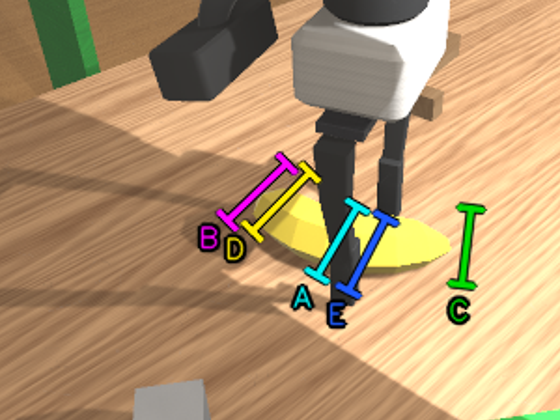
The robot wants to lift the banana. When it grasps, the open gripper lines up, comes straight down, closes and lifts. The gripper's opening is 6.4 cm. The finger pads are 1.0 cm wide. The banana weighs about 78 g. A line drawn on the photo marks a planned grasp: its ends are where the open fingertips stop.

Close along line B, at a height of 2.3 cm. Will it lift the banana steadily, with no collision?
No.
